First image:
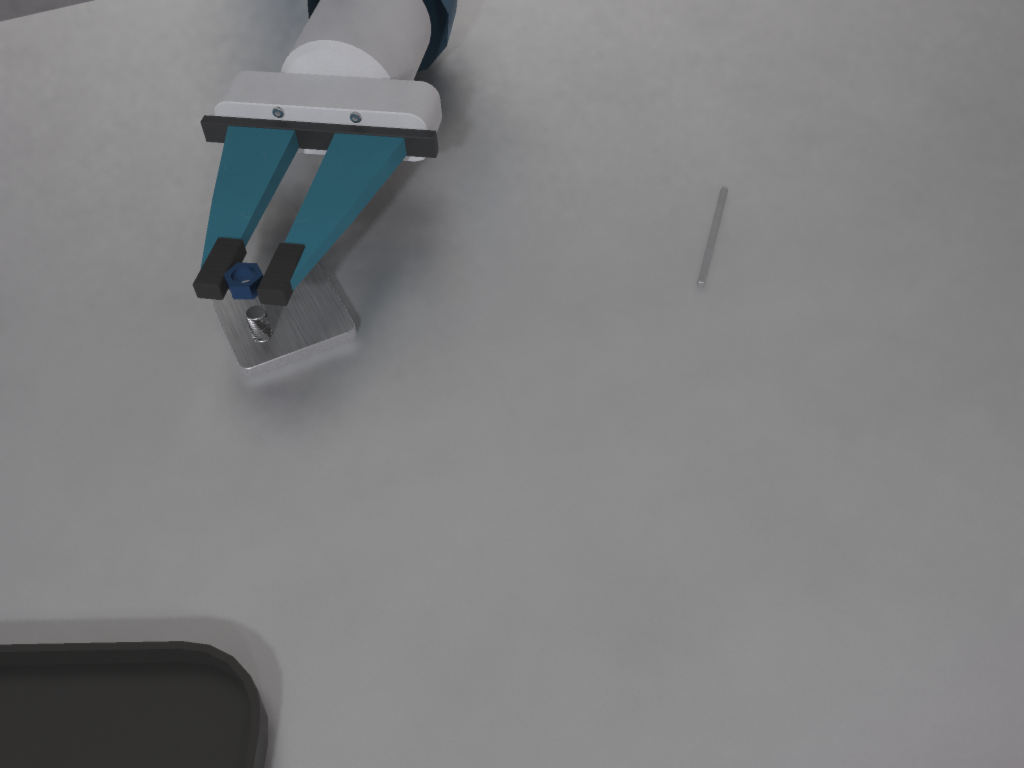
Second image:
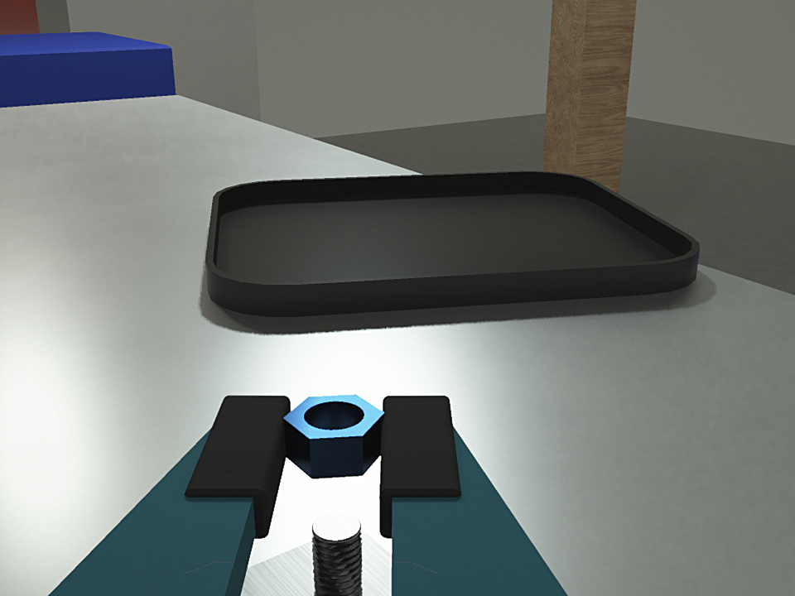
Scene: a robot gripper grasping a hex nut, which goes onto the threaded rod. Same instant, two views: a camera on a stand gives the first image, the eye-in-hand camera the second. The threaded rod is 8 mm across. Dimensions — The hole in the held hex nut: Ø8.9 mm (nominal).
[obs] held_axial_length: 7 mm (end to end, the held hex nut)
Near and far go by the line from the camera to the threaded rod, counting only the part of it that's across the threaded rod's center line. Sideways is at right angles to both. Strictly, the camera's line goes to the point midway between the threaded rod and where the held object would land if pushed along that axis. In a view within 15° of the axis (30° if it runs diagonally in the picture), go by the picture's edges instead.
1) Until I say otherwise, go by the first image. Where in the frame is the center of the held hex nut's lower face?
(247, 288)
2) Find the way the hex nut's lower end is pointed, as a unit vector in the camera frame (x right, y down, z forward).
[0.04, 0.67, 0.75]
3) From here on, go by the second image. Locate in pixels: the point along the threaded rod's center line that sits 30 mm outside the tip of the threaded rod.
(331, 347)
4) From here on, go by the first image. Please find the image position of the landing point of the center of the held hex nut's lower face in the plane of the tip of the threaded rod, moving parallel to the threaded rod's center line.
(255, 312)
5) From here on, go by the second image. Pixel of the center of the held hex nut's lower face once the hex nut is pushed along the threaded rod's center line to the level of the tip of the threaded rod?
(337, 525)
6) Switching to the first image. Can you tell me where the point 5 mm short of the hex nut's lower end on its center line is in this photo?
(244, 278)
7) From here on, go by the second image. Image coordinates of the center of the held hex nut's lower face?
(335, 455)
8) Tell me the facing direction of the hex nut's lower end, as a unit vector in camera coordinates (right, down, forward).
[0.00, 0.94, 0.35]
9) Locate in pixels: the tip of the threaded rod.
(336, 525)
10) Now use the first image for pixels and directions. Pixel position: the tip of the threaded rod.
(255, 312)
